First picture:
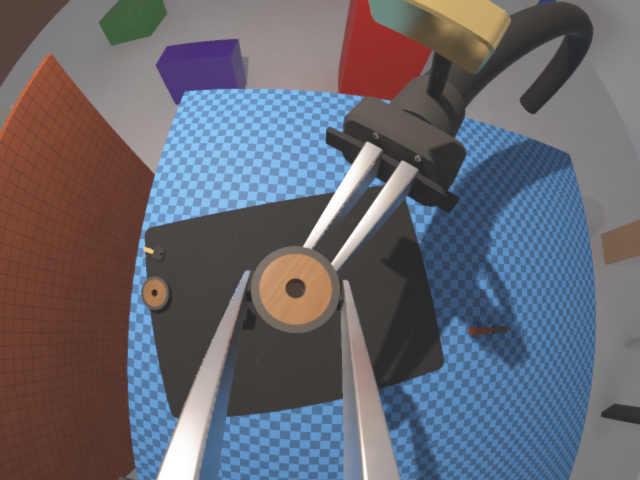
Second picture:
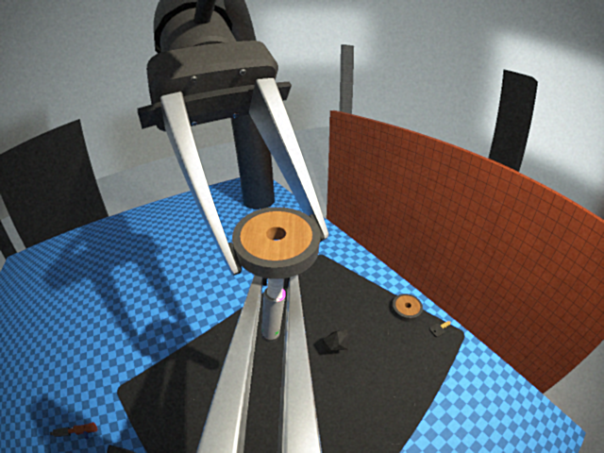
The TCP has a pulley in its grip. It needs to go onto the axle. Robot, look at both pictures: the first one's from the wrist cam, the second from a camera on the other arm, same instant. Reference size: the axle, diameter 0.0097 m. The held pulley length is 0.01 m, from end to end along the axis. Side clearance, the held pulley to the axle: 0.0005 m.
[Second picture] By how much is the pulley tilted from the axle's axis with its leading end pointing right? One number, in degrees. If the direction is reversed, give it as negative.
6
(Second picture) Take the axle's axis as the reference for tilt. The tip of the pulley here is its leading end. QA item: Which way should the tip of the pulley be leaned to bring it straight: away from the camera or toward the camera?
The tip should be leaned 6° toward the camera.
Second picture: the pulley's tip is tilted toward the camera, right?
no
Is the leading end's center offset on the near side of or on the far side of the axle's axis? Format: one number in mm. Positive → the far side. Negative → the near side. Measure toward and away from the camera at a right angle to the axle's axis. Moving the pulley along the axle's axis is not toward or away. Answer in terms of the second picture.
0
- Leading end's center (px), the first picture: [295, 291]
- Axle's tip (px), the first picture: [294, 291]
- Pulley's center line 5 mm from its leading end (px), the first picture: [295, 290]
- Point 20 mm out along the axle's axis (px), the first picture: [288, 284]
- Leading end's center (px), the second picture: [276, 246]
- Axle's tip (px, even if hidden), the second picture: [279, 252]
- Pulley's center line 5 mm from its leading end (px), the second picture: [276, 239]
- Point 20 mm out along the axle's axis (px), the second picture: [282, 223]
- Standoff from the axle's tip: 4 mm
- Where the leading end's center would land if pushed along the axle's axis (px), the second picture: [276, 252]
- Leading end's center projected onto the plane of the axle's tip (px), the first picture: [296, 293]
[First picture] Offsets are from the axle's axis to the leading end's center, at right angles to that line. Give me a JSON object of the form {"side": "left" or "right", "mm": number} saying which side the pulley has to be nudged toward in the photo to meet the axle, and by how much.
{"side": "left", "mm": 1}
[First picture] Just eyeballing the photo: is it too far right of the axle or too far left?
It's too far right.
